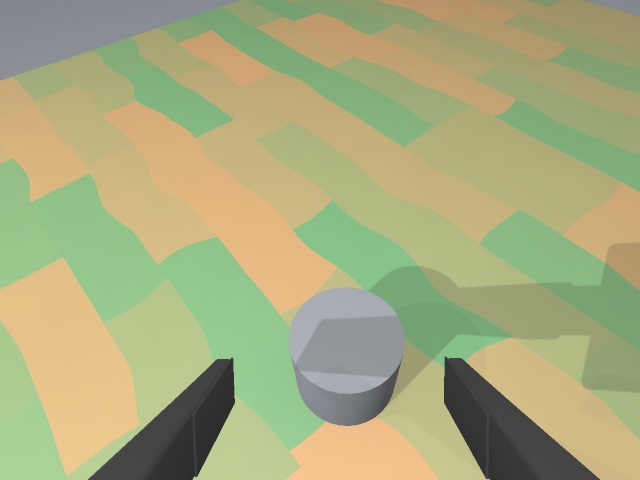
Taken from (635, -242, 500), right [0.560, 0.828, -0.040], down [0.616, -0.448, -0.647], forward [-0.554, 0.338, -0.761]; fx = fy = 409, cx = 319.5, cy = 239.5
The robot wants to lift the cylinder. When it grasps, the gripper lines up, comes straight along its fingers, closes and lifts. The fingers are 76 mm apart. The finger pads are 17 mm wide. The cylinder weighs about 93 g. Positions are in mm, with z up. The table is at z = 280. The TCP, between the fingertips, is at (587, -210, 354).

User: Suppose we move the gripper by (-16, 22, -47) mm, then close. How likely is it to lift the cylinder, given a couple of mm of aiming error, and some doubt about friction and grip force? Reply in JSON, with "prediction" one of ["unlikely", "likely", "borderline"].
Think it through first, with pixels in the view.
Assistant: Open fingertips: (278, 365) and (434, 365)
Their height above the table: 26 mm
Way in: clear.
The fingers overlap it by 28 mm from their tips.
Width at the pads: 53 mm
Once gripped, the pads press on it head-on.
Weight: about 93 g
Center of mass: (345, 356)
The pads can hold that.
Answer: {"prediction": "likely"}
